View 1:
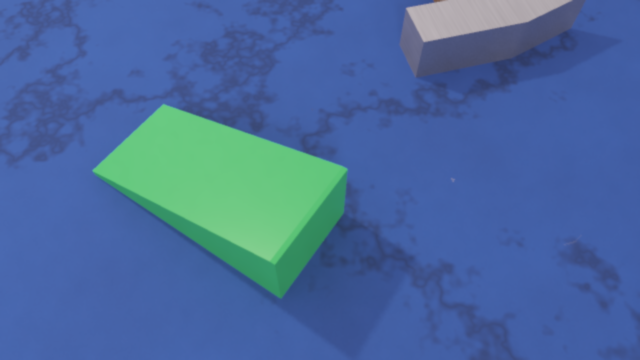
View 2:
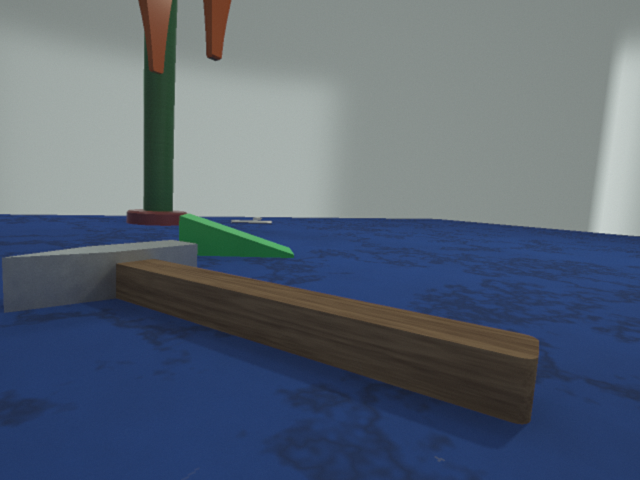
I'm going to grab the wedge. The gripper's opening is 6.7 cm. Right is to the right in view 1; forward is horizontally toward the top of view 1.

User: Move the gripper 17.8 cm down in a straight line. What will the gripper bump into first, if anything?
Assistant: The table
